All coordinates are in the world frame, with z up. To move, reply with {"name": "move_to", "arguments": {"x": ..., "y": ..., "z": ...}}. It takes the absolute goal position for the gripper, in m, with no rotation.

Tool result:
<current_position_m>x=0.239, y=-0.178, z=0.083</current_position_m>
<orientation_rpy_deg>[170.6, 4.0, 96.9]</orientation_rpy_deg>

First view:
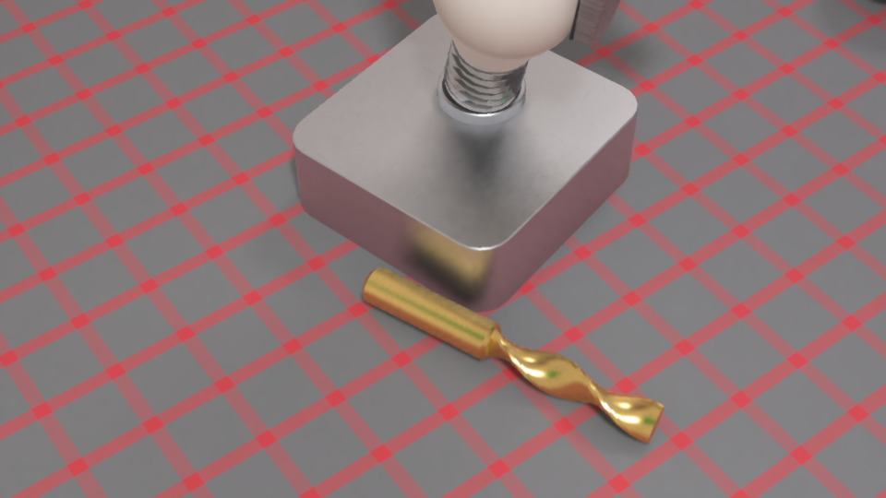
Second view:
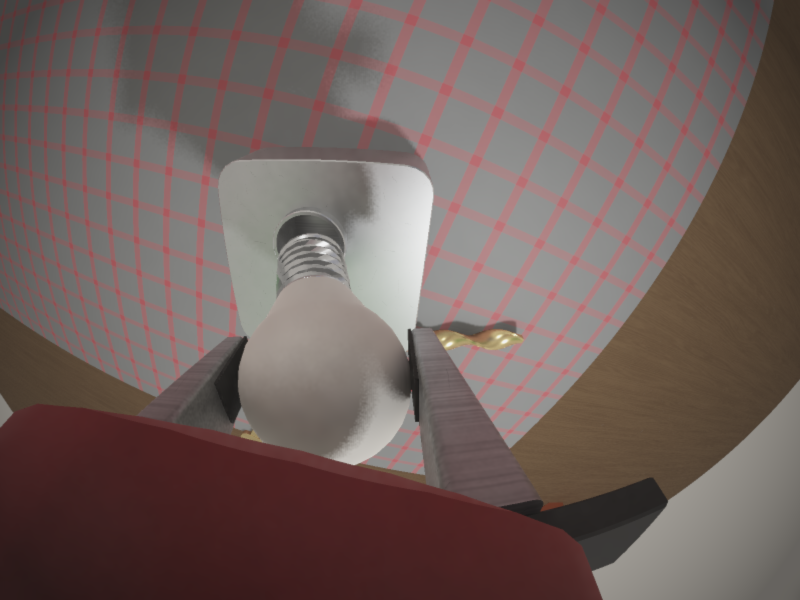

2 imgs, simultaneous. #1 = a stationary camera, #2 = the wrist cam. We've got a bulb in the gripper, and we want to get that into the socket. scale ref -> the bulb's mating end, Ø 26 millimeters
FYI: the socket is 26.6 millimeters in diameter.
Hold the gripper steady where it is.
{"name": "move_to", "arguments": {"x": 0.239, "y": -0.178, "z": 0.083}}

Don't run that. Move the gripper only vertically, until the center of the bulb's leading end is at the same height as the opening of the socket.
{"name": "move_to", "arguments": {"x": 0.239, "y": -0.178, "z": 0.078}}
